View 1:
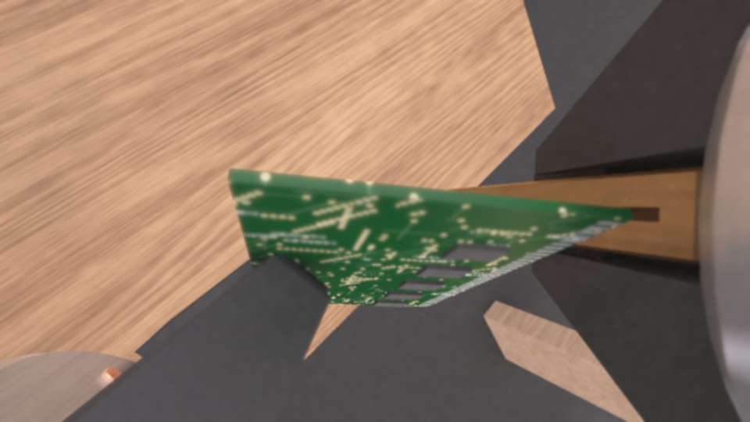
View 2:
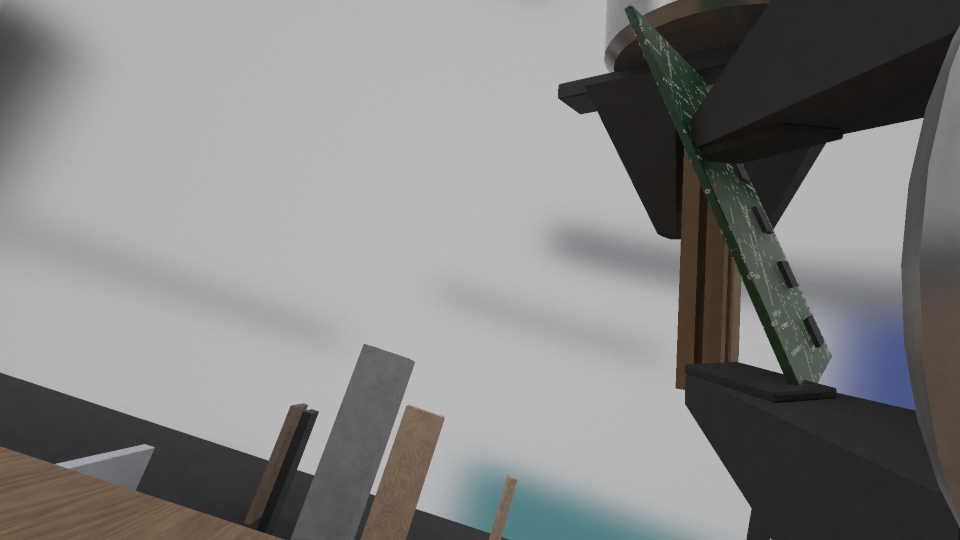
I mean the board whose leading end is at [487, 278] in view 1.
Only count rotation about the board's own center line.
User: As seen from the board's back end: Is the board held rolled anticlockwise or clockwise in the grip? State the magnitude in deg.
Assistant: 22.6° anticlockwise

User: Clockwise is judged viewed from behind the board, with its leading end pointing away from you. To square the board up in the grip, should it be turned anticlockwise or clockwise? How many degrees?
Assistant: 22.6° clockwise
